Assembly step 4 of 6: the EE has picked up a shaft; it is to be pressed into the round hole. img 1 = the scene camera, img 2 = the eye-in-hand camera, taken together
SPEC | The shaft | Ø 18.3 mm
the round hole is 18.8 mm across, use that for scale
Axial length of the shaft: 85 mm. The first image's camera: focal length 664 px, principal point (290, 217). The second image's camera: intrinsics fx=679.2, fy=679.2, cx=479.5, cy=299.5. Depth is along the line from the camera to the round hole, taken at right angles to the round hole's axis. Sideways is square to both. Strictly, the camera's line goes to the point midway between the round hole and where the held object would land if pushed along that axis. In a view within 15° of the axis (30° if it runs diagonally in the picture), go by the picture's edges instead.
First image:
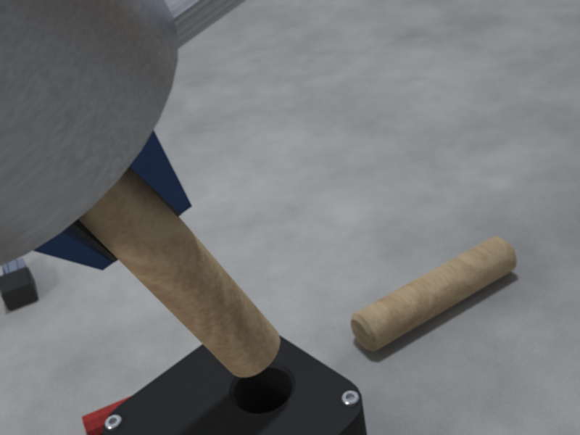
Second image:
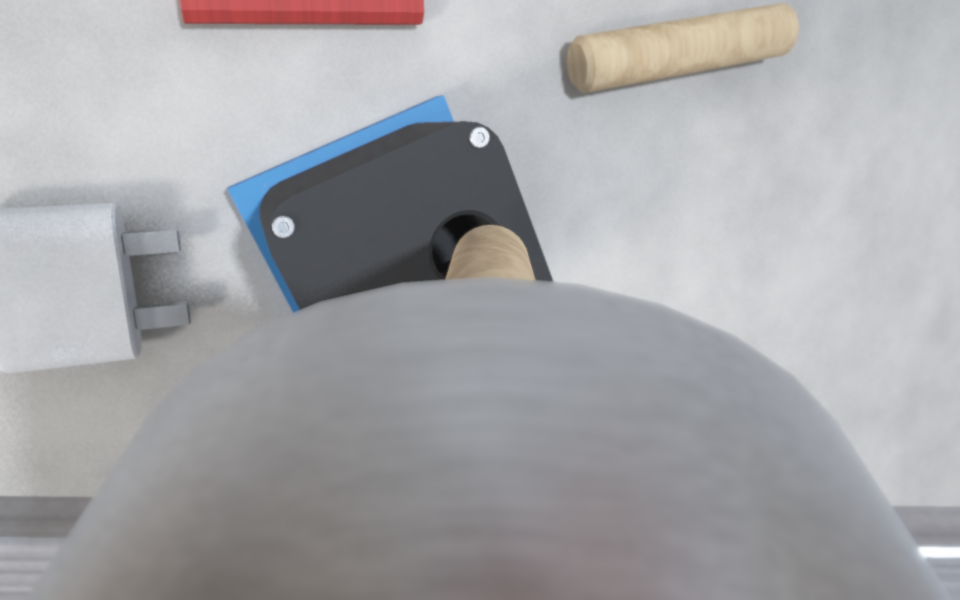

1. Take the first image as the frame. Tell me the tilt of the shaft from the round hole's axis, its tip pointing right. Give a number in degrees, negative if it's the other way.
20
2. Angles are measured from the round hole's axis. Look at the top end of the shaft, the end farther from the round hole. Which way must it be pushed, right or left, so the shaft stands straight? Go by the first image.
Right
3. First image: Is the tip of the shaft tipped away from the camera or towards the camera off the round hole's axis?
Away
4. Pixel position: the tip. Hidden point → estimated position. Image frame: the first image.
(256, 353)
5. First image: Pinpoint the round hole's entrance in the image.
(262, 387)
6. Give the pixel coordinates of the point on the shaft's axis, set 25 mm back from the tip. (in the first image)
(211, 305)
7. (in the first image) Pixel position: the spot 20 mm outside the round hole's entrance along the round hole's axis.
(250, 341)
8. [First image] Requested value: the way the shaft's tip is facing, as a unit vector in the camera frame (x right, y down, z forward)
[0.47, 0.66, 0.59]
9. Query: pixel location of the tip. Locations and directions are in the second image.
(490, 261)
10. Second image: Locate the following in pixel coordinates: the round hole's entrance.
(468, 250)
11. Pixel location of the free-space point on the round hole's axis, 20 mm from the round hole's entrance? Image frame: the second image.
(495, 265)
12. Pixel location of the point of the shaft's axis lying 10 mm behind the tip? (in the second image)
(490, 269)
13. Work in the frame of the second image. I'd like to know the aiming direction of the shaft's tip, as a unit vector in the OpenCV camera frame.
[0.02, -0.25, 0.97]
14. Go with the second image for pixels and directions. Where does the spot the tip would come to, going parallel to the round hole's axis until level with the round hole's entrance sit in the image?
(471, 251)
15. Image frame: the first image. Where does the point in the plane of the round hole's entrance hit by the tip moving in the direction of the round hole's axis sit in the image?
(265, 386)
